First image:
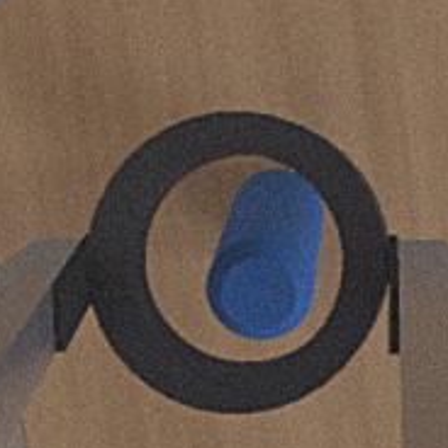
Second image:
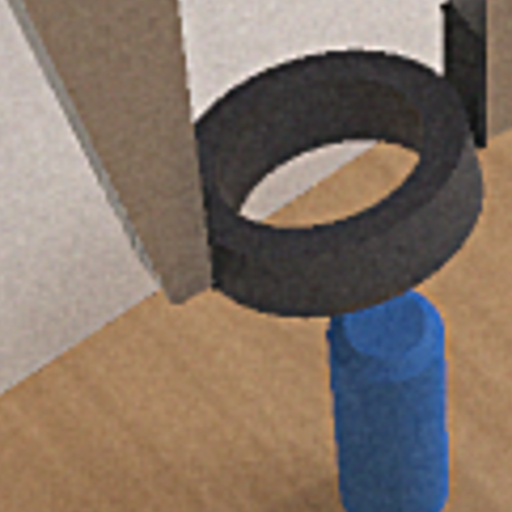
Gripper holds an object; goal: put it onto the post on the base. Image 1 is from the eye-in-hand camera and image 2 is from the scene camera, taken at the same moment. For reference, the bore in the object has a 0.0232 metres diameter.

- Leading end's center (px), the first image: (246, 257)
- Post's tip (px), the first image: (258, 294)
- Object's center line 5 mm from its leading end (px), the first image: (240, 259)
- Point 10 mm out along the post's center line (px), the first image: (251, 323)
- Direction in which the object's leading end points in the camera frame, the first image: [0.10, 0.09, 0.99]
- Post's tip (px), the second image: (384, 323)
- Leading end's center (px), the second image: (339, 213)
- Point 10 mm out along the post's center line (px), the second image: (381, 270)
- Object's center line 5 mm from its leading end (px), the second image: (328, 179)
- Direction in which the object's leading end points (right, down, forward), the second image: [0.19, 0.61, 0.77]
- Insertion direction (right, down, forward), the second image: [0.00, 0.46, 0.89]
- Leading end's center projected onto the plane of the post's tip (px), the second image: (343, 273)
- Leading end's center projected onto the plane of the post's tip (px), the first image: (254, 229)

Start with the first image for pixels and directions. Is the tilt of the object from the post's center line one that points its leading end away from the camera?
Yes

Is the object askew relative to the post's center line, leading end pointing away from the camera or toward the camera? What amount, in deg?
Away, 14°

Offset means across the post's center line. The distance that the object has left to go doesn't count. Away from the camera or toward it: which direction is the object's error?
Toward the camera.

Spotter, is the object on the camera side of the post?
Yes

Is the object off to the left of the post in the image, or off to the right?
It's off to the left.

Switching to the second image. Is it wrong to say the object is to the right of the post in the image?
Yes
